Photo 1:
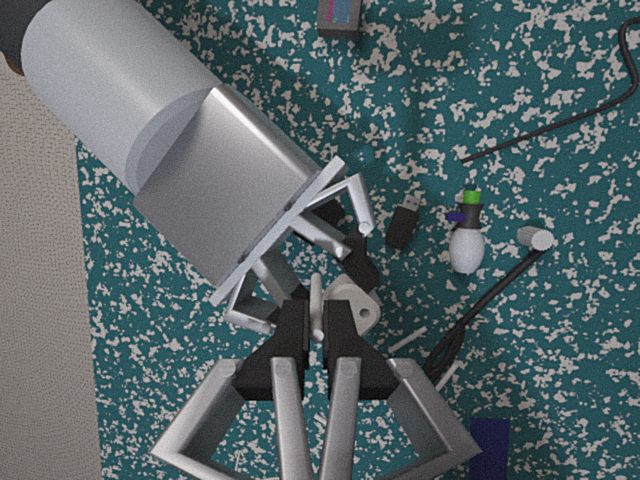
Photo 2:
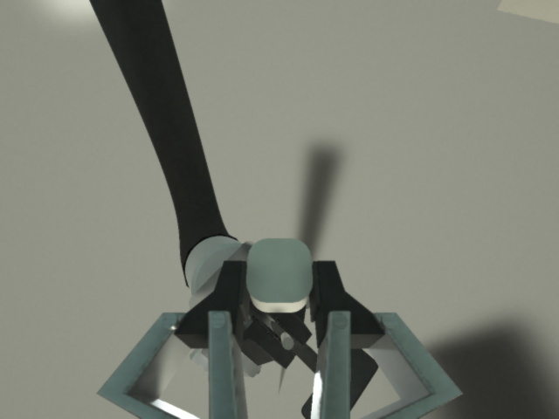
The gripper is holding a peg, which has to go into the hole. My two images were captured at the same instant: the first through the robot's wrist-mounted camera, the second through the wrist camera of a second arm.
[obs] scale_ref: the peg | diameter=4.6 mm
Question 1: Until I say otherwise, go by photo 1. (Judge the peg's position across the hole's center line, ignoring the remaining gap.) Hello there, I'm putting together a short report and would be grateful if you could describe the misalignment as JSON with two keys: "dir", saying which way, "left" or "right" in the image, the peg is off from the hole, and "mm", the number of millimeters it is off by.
{"dir": "left", "mm": 23.5}
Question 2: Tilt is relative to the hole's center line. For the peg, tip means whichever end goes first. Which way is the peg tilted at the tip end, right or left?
Left
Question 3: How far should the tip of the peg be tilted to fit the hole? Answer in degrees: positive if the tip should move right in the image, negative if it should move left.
+8°
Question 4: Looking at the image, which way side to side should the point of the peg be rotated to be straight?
Right
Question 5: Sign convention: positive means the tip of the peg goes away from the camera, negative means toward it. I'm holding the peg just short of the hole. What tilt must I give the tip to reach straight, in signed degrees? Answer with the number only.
6
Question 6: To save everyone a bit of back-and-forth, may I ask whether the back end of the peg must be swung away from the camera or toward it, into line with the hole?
Toward
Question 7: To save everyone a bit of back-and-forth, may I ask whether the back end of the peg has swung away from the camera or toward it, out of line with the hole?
Away
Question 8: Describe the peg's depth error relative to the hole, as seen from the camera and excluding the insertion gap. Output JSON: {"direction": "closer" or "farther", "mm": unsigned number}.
{"direction": "closer", "mm": 15.2}
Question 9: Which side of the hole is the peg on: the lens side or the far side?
the lens side
